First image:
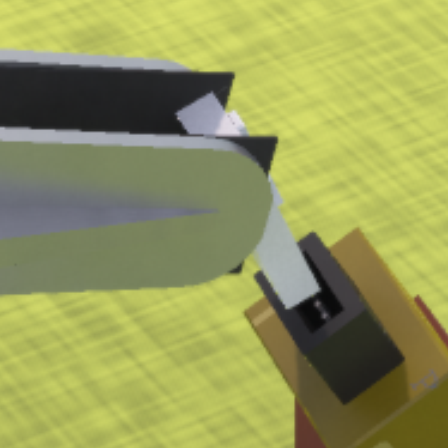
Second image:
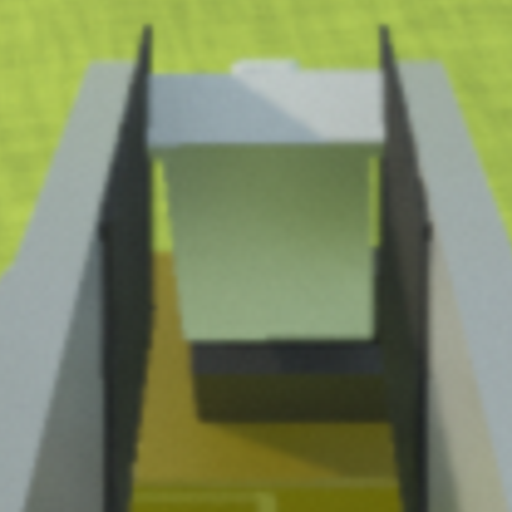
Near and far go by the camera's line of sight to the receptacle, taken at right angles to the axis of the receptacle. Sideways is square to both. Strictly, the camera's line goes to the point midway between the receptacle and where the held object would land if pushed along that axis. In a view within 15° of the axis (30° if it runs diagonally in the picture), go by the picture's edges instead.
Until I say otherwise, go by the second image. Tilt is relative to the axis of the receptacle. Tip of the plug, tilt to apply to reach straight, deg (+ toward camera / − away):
-8°
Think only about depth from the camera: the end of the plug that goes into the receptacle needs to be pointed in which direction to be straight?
Away from the camera
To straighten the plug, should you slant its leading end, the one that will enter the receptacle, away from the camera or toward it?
away
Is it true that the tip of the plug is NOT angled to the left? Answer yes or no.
yes
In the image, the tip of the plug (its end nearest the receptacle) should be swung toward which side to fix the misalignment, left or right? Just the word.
left
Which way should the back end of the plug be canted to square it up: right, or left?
It should be canted right.
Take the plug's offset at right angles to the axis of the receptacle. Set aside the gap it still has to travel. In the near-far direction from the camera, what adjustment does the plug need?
Move it farther from the camera.
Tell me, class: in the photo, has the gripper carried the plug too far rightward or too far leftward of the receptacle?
It has carried it too far leftward.
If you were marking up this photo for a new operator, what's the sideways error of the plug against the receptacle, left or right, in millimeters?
Left, 3.0 mm
